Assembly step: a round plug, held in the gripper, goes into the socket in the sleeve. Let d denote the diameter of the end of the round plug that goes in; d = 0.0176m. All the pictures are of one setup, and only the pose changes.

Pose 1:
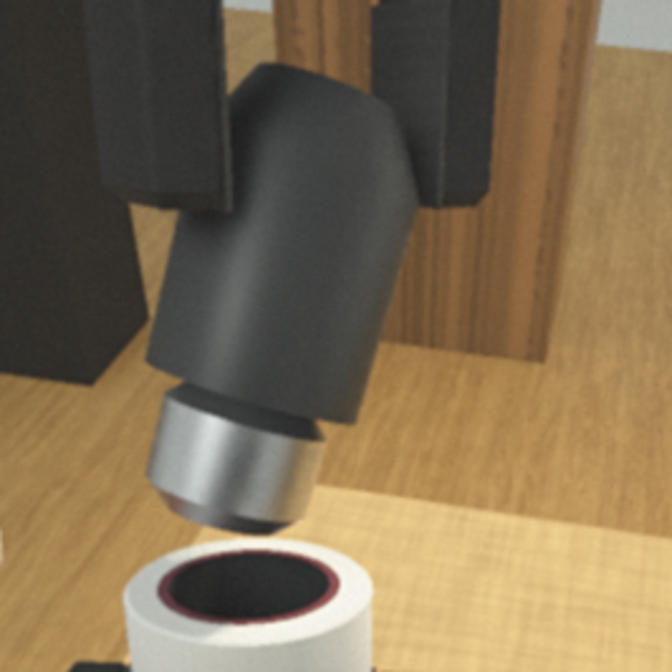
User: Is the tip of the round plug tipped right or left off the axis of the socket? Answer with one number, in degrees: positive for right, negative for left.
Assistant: -17
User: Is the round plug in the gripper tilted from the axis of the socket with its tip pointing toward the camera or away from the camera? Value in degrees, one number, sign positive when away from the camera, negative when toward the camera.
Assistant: -8
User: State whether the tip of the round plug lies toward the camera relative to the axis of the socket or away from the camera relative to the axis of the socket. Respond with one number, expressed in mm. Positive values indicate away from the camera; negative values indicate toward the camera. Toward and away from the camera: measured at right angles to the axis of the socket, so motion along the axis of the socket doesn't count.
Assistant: -1

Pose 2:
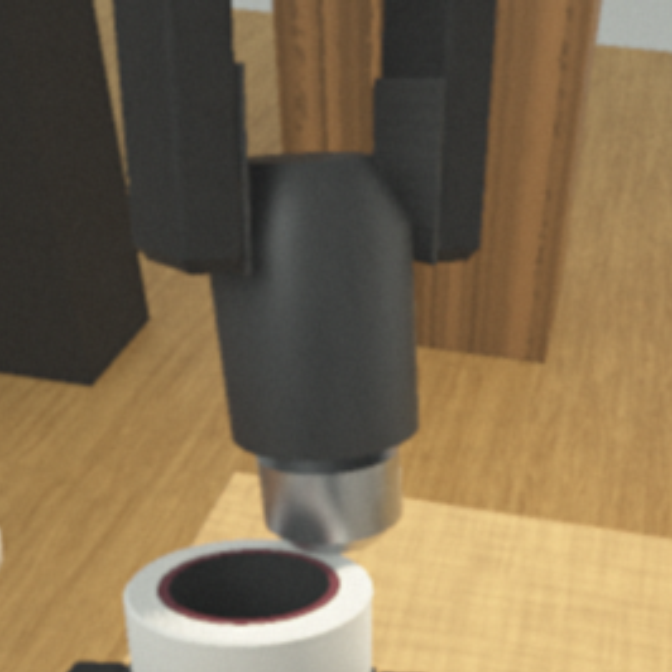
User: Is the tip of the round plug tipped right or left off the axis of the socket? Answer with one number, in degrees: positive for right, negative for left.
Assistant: 4
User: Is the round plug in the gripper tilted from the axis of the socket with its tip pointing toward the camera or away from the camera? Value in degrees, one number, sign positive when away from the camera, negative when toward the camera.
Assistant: 2
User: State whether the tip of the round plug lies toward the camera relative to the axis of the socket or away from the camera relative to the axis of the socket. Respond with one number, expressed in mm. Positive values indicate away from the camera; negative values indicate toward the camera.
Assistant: 13

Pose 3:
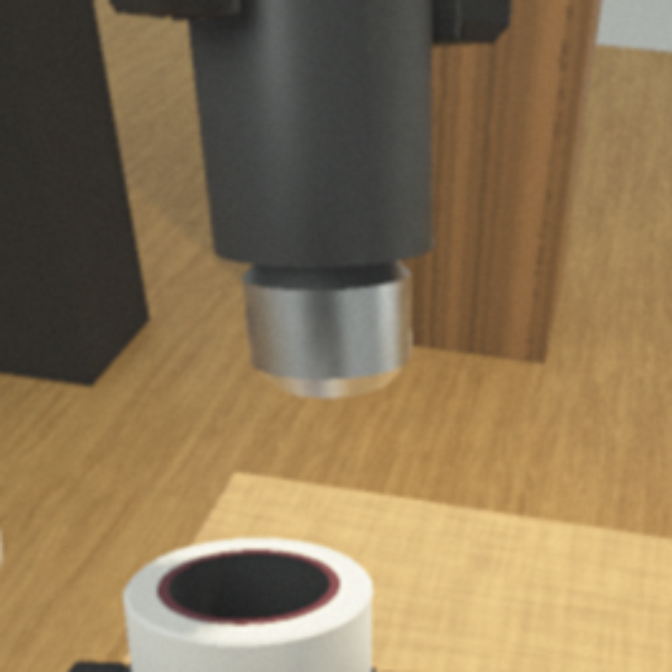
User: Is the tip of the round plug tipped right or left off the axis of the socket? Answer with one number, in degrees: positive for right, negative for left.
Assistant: 3
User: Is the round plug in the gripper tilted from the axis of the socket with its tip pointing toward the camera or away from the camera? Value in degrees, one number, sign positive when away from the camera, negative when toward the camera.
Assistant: 2
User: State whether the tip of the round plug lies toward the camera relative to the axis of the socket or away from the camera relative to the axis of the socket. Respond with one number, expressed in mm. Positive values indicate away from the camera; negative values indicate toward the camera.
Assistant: 5

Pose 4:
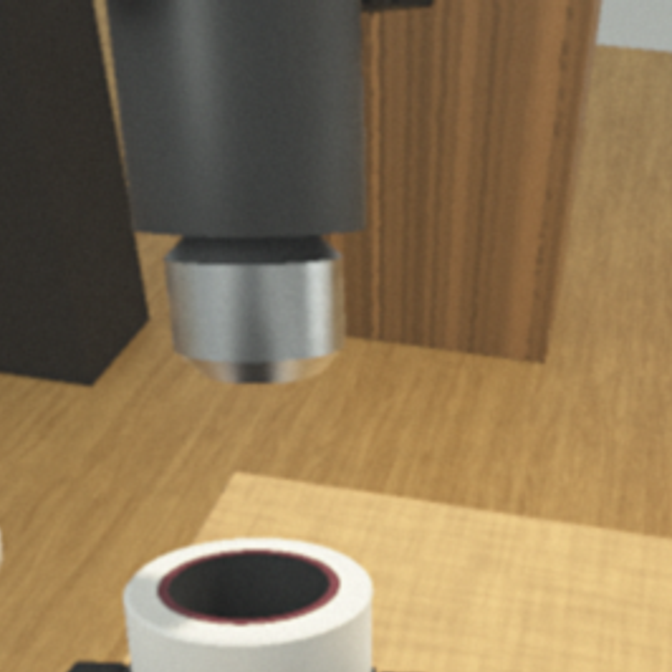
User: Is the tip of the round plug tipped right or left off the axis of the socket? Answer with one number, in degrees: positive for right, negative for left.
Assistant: 2
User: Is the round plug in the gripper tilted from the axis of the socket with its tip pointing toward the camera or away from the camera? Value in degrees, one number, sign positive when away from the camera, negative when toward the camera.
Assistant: -2
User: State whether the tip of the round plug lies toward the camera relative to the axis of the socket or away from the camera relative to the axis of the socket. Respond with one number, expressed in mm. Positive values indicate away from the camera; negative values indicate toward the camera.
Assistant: 1

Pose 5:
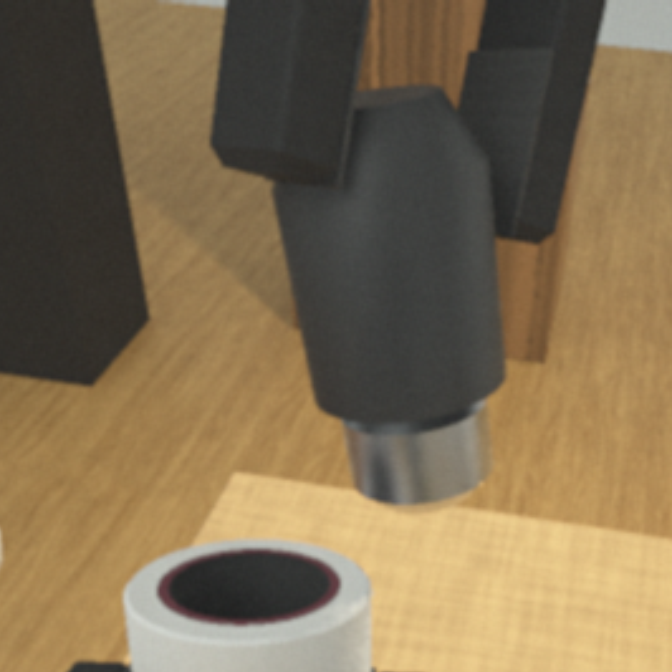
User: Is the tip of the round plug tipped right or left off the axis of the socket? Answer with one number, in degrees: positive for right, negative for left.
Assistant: 10
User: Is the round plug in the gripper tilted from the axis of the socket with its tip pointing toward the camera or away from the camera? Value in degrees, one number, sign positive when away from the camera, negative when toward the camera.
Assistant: 7
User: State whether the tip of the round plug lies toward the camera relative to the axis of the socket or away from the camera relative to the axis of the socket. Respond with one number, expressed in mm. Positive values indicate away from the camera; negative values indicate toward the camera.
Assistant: 12

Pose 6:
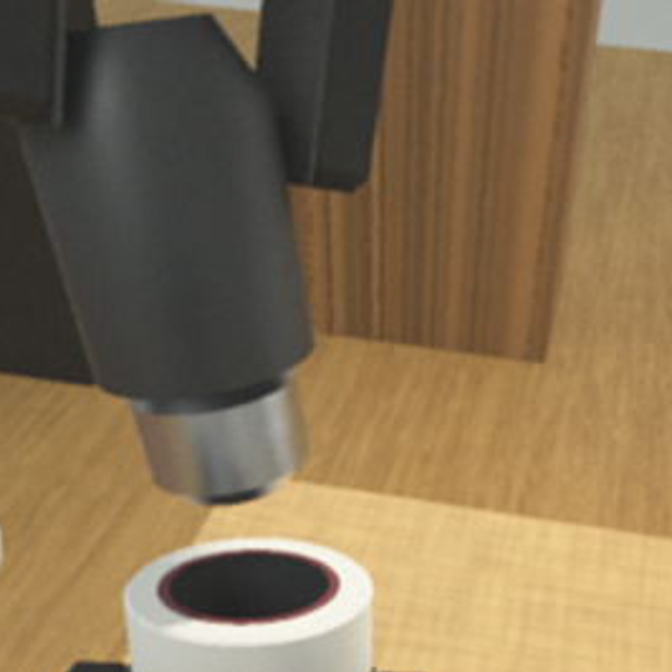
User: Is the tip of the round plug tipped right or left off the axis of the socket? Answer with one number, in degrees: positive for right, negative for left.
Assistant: 10
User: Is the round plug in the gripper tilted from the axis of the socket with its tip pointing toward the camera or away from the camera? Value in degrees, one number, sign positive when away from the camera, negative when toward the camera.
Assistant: 5
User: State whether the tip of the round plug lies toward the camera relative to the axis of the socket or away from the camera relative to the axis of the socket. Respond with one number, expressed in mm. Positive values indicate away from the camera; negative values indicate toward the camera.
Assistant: 2

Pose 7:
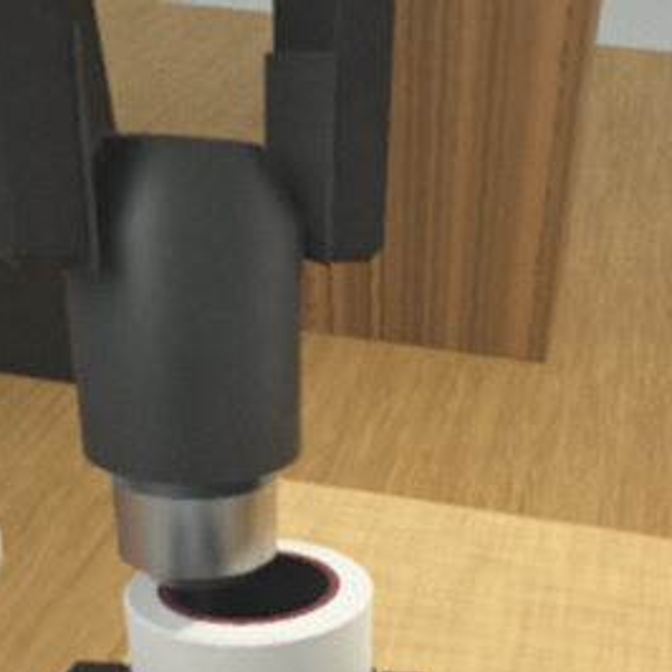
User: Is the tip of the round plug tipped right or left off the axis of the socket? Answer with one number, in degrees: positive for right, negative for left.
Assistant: -2
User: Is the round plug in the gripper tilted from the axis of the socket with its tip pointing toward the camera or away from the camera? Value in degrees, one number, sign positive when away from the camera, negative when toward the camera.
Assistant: 1
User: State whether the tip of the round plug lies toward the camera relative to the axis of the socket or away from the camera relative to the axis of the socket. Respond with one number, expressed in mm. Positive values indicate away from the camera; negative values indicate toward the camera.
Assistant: 1

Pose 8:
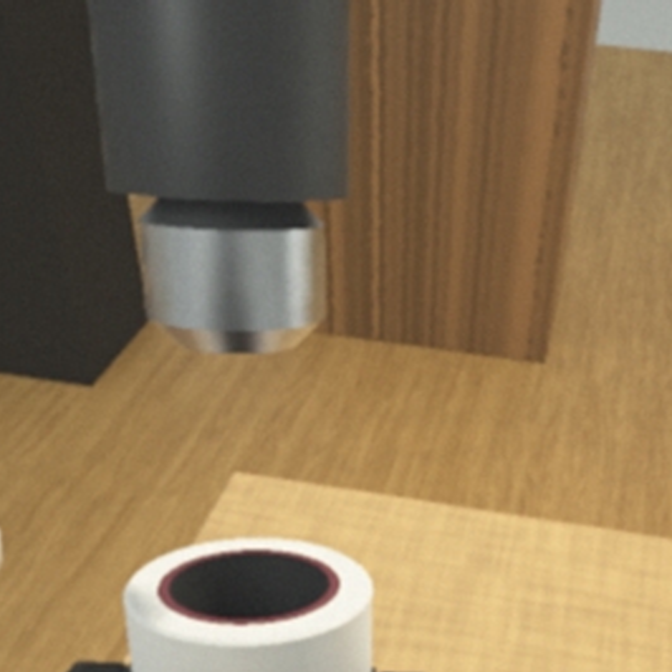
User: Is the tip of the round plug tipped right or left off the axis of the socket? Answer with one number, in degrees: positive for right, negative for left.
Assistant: 0
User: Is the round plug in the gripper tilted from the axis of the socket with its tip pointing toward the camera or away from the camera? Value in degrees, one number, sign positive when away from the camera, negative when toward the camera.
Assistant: 0
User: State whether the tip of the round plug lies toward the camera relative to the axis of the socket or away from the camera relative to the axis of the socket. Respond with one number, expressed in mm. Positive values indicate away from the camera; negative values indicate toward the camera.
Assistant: 0
